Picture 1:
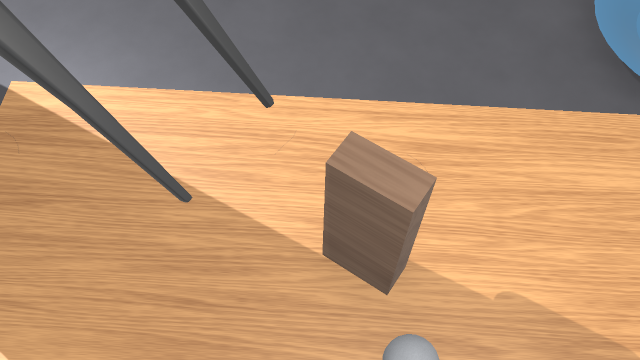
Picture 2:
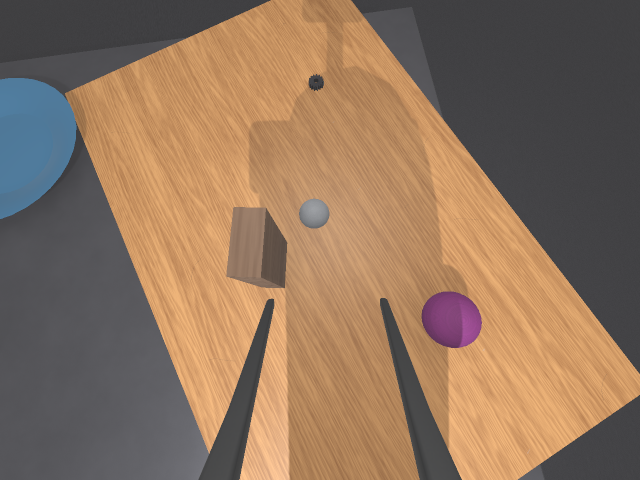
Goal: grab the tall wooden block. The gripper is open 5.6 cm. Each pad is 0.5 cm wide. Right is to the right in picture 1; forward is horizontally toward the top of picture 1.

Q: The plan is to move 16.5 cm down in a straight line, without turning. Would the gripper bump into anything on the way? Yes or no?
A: No
